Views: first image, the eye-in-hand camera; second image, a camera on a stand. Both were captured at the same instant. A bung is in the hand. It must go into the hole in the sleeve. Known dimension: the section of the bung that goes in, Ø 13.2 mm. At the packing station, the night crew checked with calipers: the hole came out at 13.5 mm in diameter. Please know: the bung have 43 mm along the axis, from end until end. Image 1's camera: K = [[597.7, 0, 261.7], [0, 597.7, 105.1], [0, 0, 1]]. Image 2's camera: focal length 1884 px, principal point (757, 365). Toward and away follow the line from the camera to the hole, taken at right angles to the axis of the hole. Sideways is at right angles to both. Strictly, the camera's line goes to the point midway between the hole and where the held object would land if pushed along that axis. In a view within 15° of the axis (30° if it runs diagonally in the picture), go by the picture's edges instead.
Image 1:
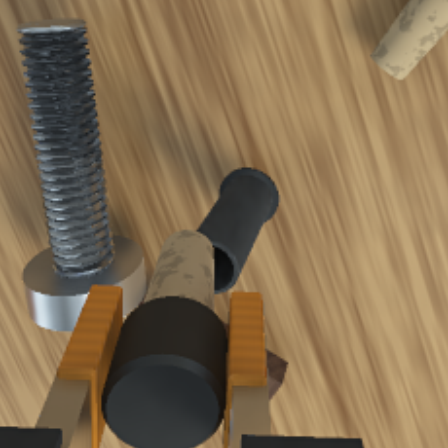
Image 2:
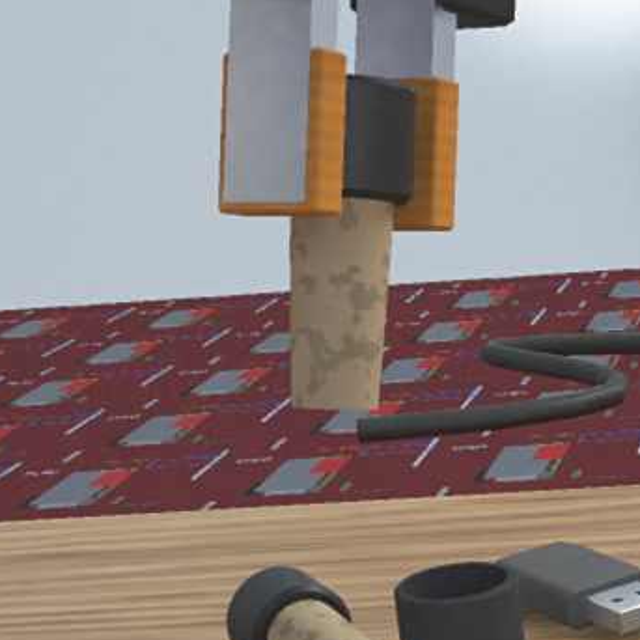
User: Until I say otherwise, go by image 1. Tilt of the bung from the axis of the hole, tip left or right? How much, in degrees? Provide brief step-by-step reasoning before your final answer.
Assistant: Tip at (187, 253)
30 mm back along its center line: (172, 349)
If it were straight, that would be at (128, 343)
The difference has a component of 40.8 px right
At about 5.97 px/mm, that's 40.8 / 5.97 = 6.8 mm
Its tail end leans asin(6.8 / 30) = 13° that way, so its tip points left
Final answer: Left, 13°
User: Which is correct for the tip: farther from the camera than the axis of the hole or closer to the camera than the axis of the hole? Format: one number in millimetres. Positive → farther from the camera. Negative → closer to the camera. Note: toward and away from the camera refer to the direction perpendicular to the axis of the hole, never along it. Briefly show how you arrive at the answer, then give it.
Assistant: Image 1: tip at (187, 253), hole at (208, 267)
Image 2: tip at (334, 408), hole at (455, 581)
Let g be the gap along the axis, d the offset away from image 1's camera, and s the offset to the right in image 1
s ≈ -6.0 mm
In image 1 it looks -0.4 mm out along the axis: 0.59 g + 0.81 d + 0.03 s = -0.4
In image 2 it looks 24.8 mm out along the axis: 0.95 g - 0.28 d + 0.15 s = 24.8
Solving: g = 22.2 mm, d = -16.4 mm
Final answer: -16.4
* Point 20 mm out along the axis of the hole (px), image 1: (182, 314)
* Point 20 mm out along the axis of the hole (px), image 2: (437, 433)
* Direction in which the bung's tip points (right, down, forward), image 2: [-0.04, 1.00, 0.00]
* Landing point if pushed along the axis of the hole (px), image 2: (355, 567)
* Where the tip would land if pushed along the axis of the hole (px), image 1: (217, 208)
